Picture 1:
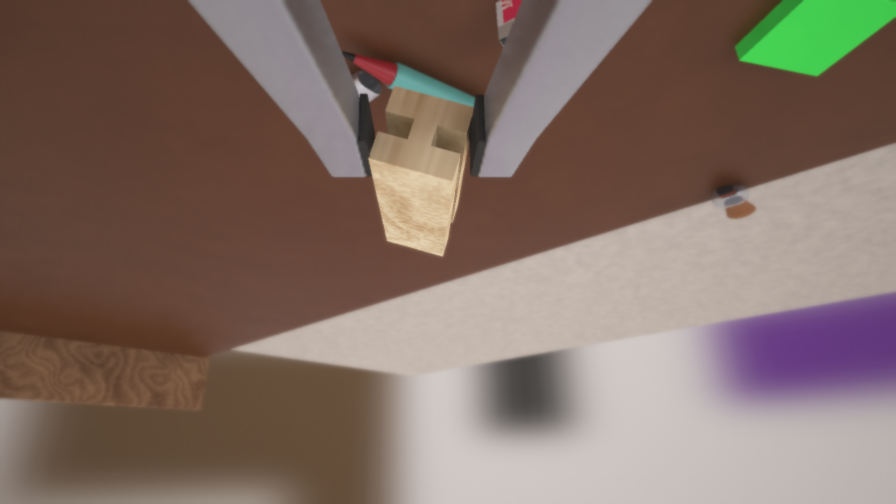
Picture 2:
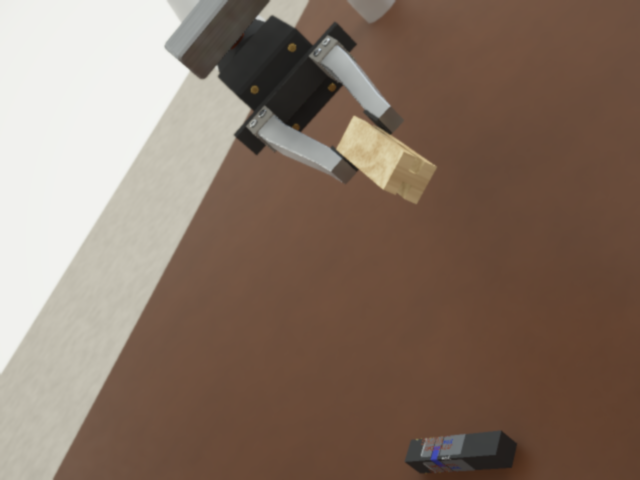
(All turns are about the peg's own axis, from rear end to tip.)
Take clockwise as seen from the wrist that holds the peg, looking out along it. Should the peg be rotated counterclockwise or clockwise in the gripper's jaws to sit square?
Counterclockwise
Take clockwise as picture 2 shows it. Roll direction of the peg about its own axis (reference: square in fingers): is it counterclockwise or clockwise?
Counterclockwise
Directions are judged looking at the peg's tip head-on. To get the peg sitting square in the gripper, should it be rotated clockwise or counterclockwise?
Clockwise
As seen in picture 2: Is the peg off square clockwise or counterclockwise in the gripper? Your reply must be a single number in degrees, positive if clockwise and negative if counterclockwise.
-16.6
